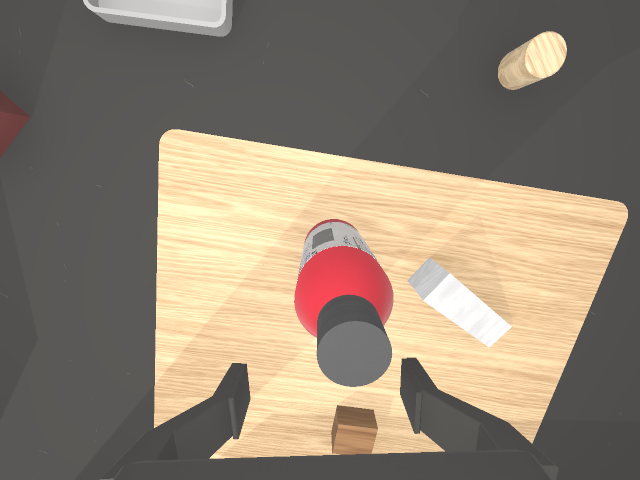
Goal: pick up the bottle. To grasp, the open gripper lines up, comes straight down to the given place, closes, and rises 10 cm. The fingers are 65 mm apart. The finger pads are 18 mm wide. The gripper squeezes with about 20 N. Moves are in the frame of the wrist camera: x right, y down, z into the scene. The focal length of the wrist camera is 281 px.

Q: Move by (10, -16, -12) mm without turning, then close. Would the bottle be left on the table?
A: No
